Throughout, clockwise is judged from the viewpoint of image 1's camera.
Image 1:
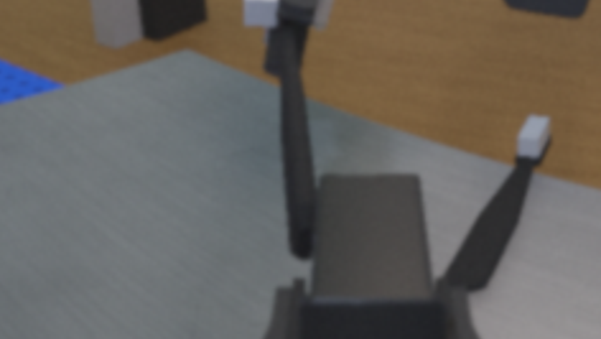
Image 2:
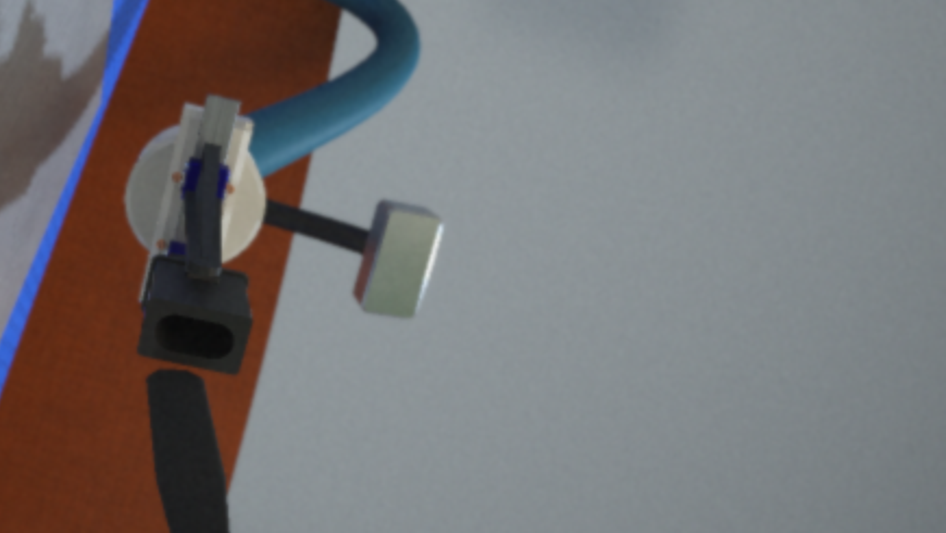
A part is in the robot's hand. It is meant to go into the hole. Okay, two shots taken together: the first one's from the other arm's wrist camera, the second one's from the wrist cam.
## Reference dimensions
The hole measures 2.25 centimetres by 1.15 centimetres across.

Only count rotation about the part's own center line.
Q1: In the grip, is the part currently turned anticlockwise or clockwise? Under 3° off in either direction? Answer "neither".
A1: anticlockwise

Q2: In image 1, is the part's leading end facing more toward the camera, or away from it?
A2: toward

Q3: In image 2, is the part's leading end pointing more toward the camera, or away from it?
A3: away

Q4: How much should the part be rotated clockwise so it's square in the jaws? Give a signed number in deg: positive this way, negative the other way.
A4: 9
